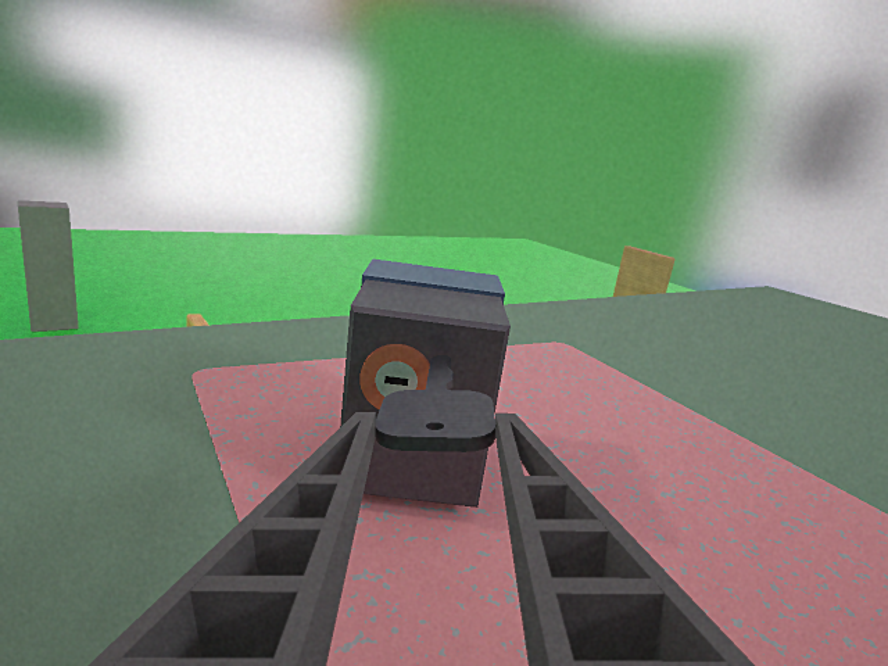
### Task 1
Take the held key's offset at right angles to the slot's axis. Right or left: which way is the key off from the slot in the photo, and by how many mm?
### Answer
Right, 13.4 mm

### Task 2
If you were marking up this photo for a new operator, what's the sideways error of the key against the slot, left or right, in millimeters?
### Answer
Right, 13.4 mm

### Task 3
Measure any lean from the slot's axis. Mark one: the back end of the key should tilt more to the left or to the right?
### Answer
right

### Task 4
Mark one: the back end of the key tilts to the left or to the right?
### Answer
left

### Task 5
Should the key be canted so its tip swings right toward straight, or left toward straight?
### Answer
Left

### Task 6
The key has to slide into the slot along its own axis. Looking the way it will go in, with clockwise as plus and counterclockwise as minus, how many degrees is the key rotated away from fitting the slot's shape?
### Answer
-7°

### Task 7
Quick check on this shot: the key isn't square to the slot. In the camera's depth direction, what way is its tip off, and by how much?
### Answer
Away from the camera, 3°

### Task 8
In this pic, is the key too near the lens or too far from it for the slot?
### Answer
Too near

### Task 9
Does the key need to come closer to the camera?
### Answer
No.

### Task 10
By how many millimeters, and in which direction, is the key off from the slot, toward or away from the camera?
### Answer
9.8 mm toward the camera
